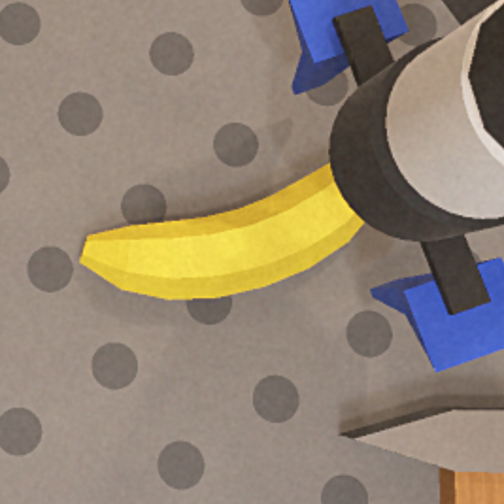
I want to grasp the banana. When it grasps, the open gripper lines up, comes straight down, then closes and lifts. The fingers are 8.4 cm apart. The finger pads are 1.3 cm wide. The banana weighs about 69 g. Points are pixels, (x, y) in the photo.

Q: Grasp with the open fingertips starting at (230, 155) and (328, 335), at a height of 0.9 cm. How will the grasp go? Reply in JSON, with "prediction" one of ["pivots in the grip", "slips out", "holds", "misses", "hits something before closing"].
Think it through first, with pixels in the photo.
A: Way in: clear.
The fingers overlap it by 2.0 cm from their tips.
Width at the pads: 3.4 cm
Once gripped, the pads press on it head-on.
Weight: about 69 g
Center of mass: (246, 237), 1.5 cm horizontally from the middle of where it's gripped
The pads can hold that.
Answer: {"prediction": "holds"}
